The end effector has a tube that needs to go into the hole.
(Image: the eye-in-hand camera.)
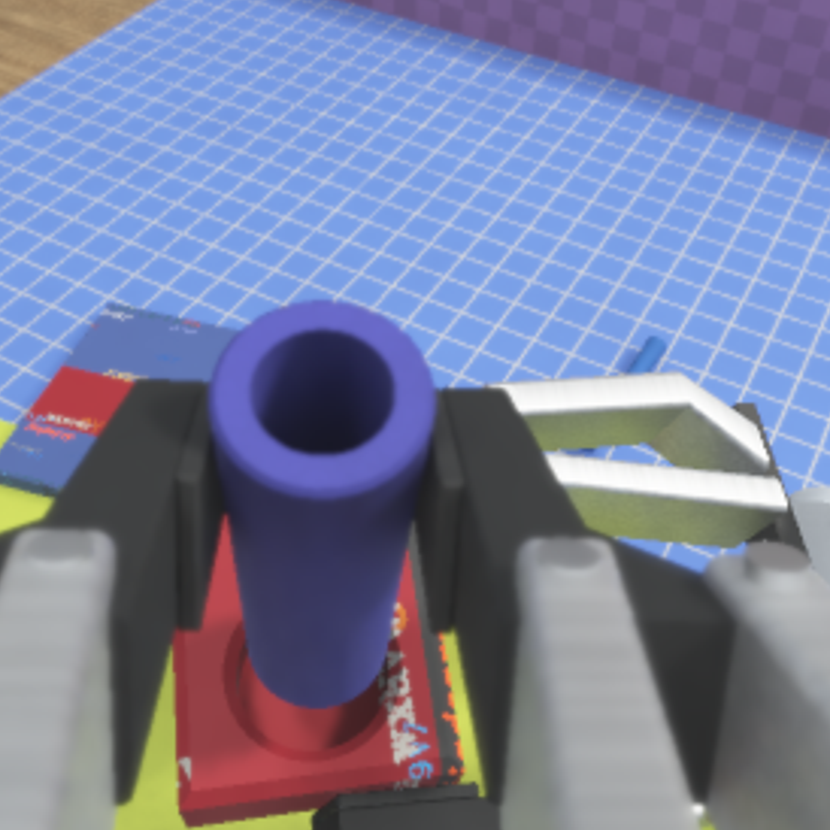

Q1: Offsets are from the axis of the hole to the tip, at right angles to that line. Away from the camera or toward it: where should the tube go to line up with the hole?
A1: Toward it
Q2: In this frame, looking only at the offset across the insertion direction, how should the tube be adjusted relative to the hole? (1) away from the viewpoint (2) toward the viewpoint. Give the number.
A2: 2
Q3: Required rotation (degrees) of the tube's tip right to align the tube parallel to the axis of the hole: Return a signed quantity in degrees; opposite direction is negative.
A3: 0
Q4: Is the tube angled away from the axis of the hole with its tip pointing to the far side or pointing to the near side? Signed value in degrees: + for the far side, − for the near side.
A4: 0
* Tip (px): (317, 637)
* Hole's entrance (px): (313, 668)
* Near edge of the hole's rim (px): (310, 748)
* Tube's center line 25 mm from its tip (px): (319, 578)
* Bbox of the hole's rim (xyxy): [235, 594, 389, 748]
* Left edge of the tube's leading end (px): (247, 636)
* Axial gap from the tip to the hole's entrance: 12.0 mm
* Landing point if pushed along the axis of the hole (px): (317, 660)
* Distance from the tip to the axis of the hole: 1.3 mm
